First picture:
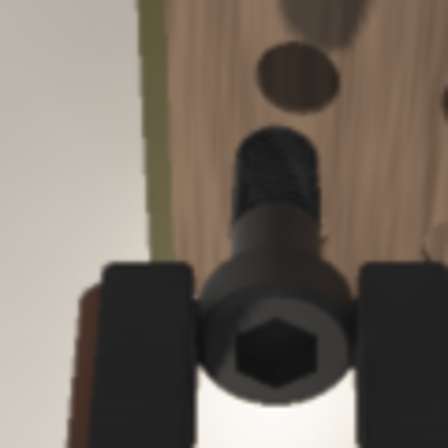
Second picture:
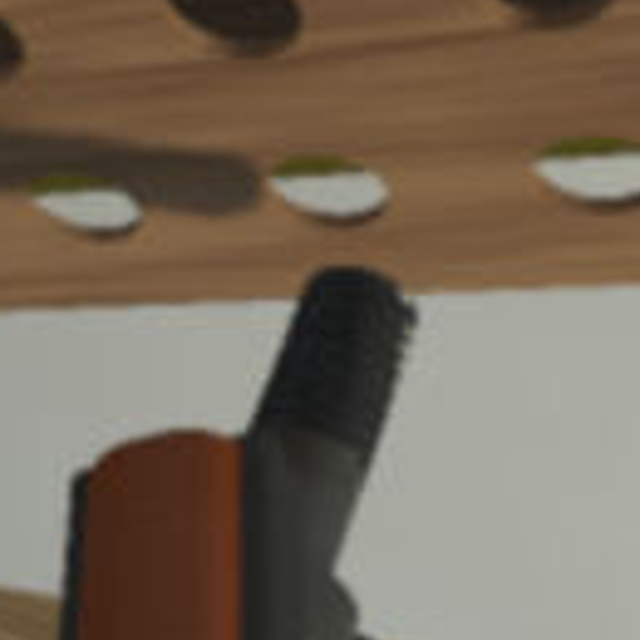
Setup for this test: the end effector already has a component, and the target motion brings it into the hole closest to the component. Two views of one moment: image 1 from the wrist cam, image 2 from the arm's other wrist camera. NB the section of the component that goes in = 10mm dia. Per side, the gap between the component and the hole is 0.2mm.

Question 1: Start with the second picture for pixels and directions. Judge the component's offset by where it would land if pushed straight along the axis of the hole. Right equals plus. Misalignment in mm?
4.4 mm
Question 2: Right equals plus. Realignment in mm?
-4.4 mm
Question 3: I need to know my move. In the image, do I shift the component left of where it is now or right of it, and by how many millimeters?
Left of it, 4.4 mm
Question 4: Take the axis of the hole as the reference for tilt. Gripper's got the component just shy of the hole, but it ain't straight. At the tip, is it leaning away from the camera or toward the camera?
Away
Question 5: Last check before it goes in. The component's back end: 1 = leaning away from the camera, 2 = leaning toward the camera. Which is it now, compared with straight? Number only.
2
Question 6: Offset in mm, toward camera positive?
1.6 mm
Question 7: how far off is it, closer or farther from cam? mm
closer, 1.6 mm
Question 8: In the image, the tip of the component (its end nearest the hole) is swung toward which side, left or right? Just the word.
right
